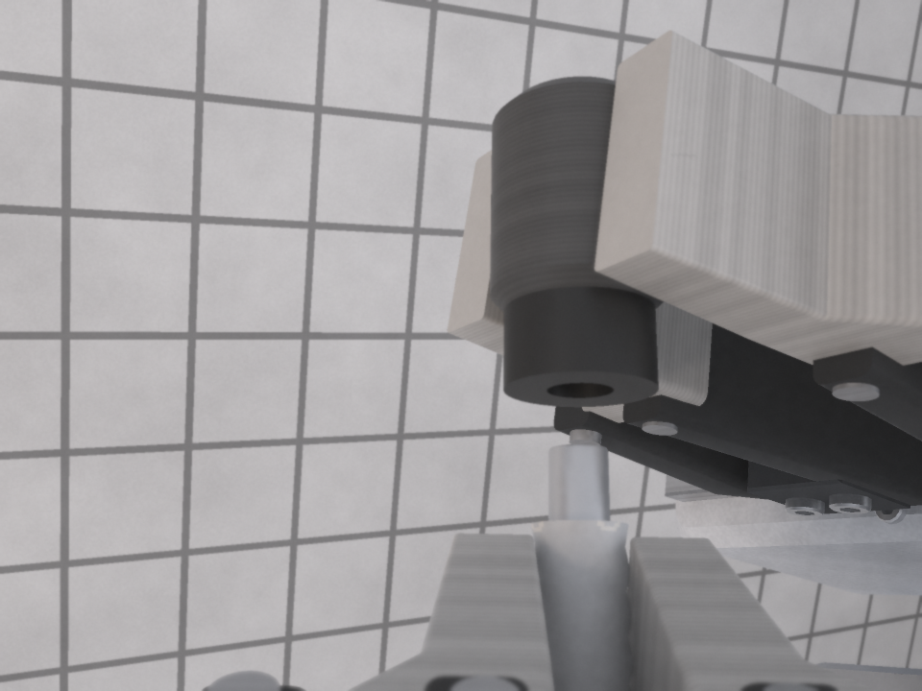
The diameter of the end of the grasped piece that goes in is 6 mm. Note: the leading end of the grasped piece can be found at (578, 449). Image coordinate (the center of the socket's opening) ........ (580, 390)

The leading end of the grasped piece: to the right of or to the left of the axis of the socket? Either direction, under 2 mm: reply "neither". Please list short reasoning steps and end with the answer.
Tip at (578, 449), socket at (580, 390)
Gap along the axis ≈ 6.0 mm
Pushed straight in, it lands at (577, 390)
Its miss has a component of 3.0 px to the left
Scale that way ≈ 9.86 px/mm
Offset = 3.0 / 9.86 = 0.3 mm
So: neither
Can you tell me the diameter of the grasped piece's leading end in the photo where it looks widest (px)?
60
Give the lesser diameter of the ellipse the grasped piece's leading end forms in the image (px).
10
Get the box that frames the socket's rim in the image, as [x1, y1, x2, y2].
[546, 382, 614, 398]
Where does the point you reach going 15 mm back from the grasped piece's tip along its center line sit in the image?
(580, 604)
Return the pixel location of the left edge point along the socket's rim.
(546, 391)
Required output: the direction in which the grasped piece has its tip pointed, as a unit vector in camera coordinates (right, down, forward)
[0.02, -0.96, 0.28]
